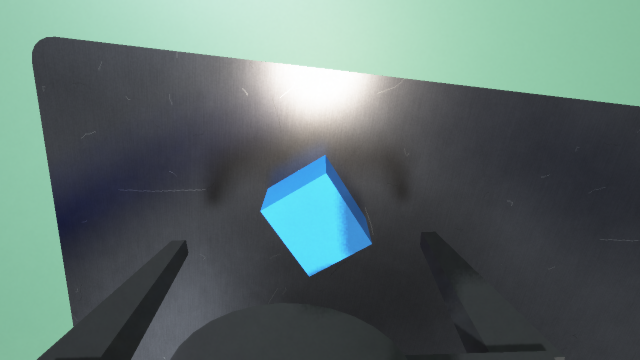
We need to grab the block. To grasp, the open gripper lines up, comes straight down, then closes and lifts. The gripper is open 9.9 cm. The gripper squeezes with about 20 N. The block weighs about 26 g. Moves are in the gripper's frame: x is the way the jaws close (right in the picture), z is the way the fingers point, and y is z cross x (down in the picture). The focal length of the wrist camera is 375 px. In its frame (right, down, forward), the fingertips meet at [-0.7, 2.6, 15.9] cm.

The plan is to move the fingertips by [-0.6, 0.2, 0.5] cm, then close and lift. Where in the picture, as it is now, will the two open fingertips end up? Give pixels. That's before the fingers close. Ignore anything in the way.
[177, 244] and [403, 237]

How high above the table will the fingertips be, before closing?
2.0 cm

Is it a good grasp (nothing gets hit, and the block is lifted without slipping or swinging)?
Yes

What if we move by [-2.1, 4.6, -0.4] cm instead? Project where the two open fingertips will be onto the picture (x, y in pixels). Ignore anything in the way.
[155, 339] and [369, 333]

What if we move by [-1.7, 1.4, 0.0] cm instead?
[152, 274] and [378, 267]
